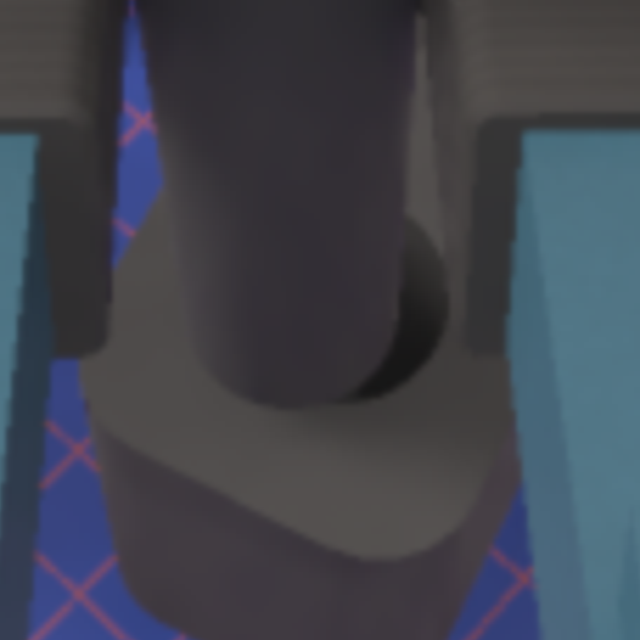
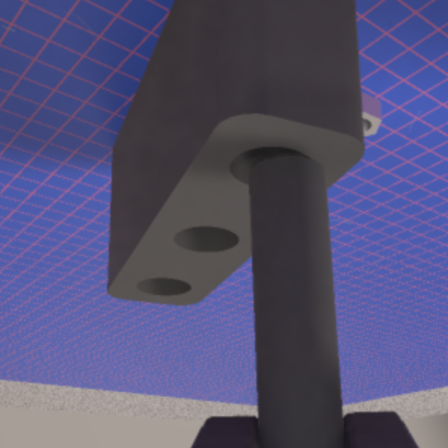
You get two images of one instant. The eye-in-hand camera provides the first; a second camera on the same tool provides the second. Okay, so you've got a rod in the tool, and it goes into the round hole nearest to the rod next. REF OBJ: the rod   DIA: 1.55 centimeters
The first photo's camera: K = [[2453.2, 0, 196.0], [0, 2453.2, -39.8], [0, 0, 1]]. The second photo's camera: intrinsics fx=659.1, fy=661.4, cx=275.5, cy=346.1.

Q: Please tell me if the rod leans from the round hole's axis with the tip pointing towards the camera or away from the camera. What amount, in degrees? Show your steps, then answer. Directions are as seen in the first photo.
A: Tip at [290, 313]
30 mm back along its center line: [283, 144]
If it were straight, that would be at [293, 137]
The difference has a component of 7.3 px towards the camera
At about 14.83 px/mm, that's 7.3 / 14.83 = 0.5 mm
Its back end leans asin(0.5 / 30) = 1° that way, so its tip points away from the camera
=> 1 degree away
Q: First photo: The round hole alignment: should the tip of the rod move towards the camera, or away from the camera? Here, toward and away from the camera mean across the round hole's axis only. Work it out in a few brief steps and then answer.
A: The first photo: tip at [290, 313], round hole at [334, 294]
The second photo: tip at [286, 168], round hole at [270, 168]
Let g be the gap along the axis, d the offset away from the first photo's camera, and s the offset to the right in the first photo
s ≈ -3.1 mm
In the first photo it looks -1.6 mm out along the axis: 0.36 g + 0.93 d + 0.02 s = -1.6
In the second photo it looks 0.1 mm out along the axis: 0.88 g + 0.48 d - 0.01 s = 0.1
Solving: g = 1.2 mm, d = -2.1 mm
=> away
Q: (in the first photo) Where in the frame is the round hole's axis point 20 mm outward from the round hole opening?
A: [341, 182]
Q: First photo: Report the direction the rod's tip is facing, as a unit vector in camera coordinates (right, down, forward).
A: [0.05, 0.47, 0.88]
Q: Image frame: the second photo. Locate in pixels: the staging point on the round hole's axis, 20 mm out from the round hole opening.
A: [273, 260]
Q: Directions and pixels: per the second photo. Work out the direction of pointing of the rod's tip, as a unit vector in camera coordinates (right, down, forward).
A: [-0.05, -0.97, 0.25]
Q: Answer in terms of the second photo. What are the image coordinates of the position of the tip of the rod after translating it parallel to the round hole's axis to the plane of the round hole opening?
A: [286, 162]
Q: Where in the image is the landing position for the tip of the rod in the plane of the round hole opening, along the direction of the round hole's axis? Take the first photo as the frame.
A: [290, 319]
